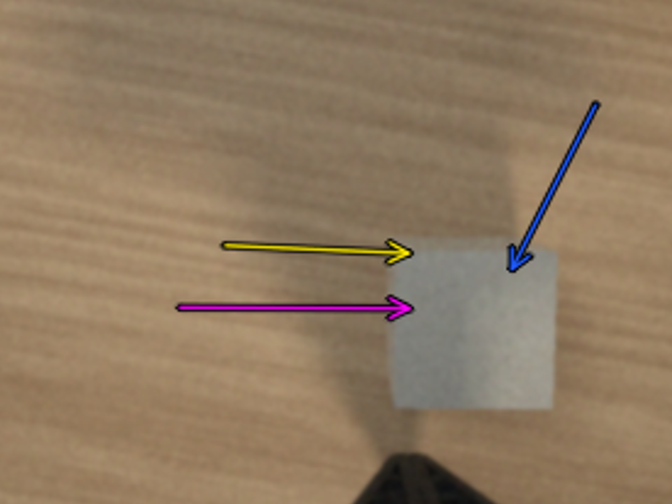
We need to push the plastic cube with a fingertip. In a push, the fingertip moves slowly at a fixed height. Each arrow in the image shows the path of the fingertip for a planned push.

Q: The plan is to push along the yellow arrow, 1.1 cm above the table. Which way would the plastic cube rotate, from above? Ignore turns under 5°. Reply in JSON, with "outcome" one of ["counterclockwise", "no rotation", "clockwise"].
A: {"outcome": "clockwise"}
